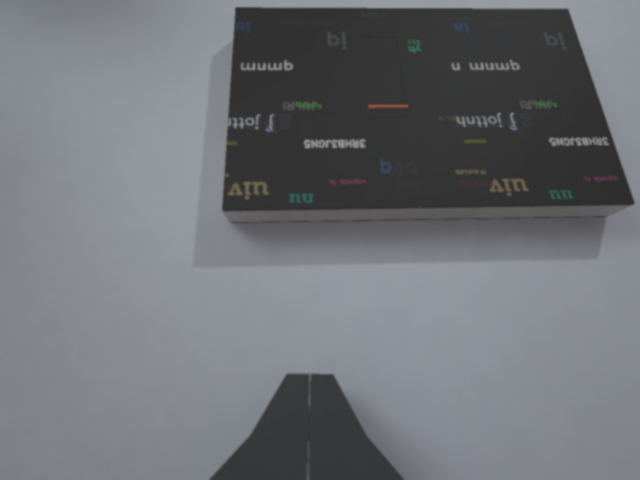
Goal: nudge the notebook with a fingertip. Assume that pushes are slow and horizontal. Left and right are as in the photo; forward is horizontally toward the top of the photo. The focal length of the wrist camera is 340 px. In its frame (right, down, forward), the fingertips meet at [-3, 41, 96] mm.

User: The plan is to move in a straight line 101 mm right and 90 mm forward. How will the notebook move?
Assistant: It slides, and turns counterclockwise by about 25° (seen from above).
